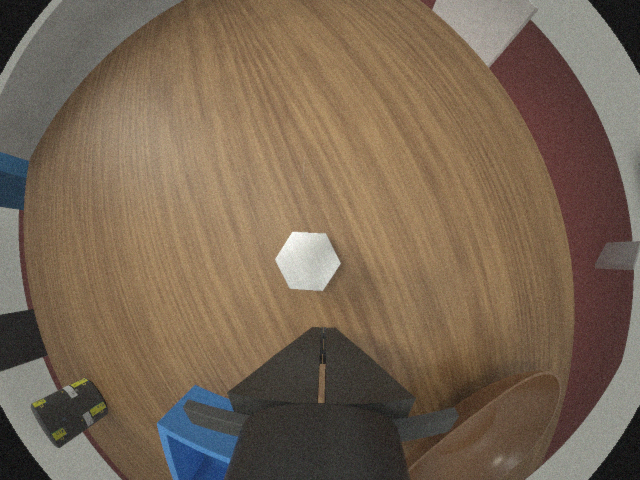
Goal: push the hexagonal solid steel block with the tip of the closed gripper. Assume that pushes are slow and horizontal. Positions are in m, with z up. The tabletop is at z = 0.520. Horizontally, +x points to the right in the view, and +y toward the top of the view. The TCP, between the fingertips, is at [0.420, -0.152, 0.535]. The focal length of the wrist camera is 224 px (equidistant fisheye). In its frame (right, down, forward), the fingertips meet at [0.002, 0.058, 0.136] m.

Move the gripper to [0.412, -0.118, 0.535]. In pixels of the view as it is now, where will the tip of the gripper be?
[312, 280]

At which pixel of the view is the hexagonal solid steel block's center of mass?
[308, 260]

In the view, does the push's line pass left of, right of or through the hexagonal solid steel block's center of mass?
Through it

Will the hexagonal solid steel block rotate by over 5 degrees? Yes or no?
No
